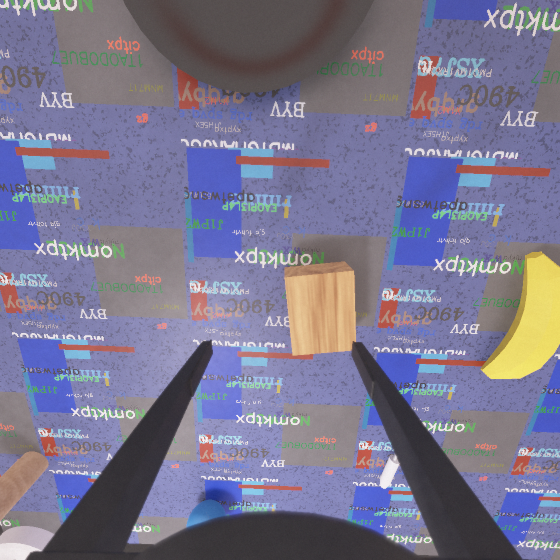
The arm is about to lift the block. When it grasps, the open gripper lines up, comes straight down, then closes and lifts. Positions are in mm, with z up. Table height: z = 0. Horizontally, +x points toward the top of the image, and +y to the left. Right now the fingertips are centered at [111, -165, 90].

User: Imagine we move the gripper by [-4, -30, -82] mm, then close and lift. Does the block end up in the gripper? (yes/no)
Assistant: yes

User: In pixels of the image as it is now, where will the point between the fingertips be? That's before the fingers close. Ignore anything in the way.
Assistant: [317, 302]

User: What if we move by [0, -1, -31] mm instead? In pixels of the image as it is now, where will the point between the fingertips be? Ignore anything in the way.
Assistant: [283, 323]

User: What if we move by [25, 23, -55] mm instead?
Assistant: [251, 278]
